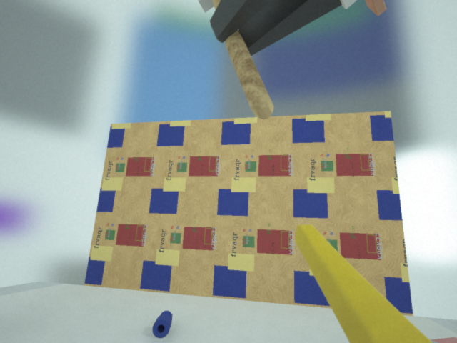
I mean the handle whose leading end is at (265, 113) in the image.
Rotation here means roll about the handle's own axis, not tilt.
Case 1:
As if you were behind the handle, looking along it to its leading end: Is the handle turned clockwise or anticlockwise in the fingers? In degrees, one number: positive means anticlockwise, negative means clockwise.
16
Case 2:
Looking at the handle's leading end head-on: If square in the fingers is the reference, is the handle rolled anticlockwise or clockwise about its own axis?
Clockwise
